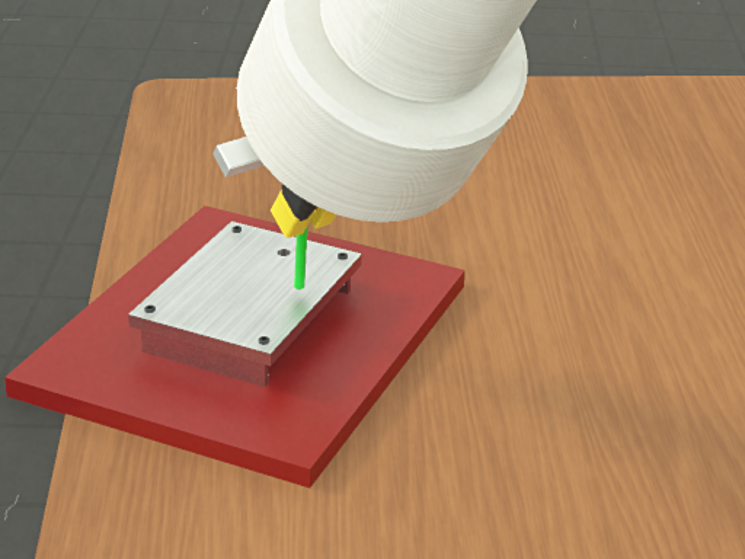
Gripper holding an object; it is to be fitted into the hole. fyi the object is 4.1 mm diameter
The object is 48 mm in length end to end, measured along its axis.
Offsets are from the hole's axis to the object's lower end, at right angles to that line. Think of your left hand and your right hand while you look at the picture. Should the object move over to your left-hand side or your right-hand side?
It should move over to the left-hand side.
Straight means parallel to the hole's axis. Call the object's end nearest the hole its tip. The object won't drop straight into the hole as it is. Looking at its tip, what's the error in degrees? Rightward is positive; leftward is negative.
-2°
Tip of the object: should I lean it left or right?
Right.
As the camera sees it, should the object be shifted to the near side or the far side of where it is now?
the far side
